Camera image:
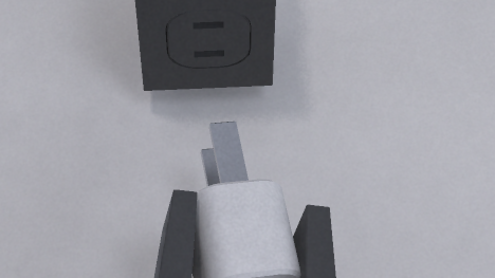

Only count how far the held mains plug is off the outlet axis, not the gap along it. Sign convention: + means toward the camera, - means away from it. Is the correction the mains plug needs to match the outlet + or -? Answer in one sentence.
The correction is -.

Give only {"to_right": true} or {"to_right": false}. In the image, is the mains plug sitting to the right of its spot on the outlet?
{"to_right": true}

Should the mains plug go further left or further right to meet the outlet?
left

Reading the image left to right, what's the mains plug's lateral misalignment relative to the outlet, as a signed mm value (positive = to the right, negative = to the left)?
+1.2 mm

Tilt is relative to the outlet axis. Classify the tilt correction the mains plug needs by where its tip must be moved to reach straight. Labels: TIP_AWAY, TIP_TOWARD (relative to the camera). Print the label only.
TIP_AWAY

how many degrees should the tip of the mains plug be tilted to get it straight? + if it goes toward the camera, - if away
-3°

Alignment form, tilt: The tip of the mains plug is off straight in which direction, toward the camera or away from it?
The tip is off straight by 3° toward the camera.

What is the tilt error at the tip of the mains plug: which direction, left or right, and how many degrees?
Left, 8°

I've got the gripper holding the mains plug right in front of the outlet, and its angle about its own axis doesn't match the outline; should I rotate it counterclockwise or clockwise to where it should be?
Rotate it 10° counterclockwise.

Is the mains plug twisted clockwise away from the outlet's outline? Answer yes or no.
Yes
